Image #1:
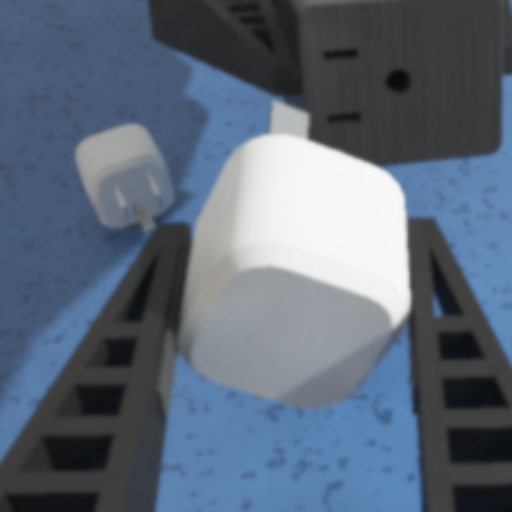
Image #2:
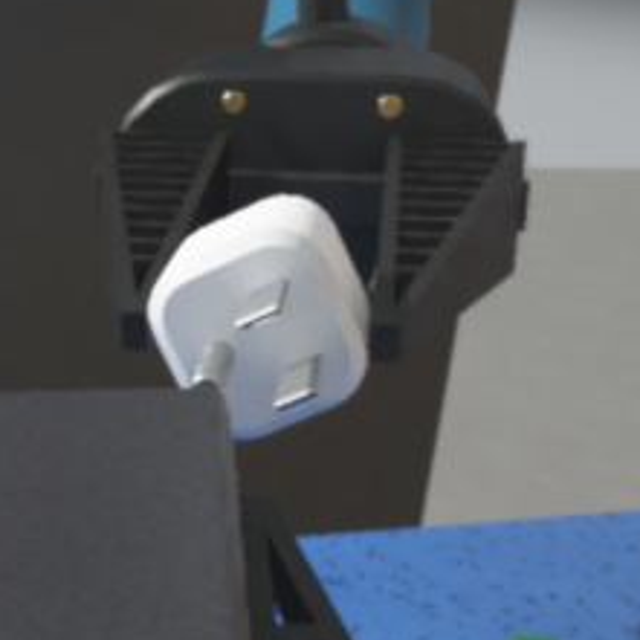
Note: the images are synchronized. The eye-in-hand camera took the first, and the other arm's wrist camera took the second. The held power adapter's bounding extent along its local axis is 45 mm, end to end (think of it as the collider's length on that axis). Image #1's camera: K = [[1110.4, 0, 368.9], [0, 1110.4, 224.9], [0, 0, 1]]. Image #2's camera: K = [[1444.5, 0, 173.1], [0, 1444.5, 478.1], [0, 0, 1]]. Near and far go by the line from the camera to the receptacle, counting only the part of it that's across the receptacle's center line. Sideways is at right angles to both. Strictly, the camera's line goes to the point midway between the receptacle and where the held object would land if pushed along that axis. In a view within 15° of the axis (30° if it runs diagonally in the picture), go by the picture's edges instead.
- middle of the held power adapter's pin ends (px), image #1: (302, 148)
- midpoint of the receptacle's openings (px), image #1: (368, 84)
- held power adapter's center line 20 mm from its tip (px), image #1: (297, 224)
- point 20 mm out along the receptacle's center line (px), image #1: (388, 114)
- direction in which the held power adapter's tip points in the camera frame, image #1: [-0.01, -0.65, 0.76]
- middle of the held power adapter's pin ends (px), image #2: (243, 375)
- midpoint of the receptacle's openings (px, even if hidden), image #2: (122, 496)
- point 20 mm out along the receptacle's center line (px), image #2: (122, 399)
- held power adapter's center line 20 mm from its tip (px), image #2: (257, 334)
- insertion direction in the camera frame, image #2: [0.03, 0.63, -0.77]
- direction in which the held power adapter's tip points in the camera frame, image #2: [-0.15, 0.37, -0.92]
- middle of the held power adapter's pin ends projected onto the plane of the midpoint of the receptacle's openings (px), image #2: (258, 504)
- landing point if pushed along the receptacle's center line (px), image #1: (284, 102)
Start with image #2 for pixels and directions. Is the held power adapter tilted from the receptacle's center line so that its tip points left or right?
left
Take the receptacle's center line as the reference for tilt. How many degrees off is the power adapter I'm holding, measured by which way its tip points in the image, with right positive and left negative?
-9°
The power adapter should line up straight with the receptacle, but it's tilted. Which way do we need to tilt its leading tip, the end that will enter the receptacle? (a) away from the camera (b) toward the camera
a
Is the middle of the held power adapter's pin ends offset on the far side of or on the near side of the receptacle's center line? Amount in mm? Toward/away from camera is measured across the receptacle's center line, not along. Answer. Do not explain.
2.6 mm to the far side
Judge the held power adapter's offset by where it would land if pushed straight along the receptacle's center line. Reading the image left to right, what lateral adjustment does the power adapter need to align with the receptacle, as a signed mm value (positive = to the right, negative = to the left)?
-16.6 mm
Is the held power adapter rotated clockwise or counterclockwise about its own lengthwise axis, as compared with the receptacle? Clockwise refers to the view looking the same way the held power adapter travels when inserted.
clockwise
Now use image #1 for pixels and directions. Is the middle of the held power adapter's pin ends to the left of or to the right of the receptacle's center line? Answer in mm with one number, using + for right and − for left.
-16.0
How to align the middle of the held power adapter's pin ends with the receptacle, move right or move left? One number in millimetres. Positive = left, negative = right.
-16.0
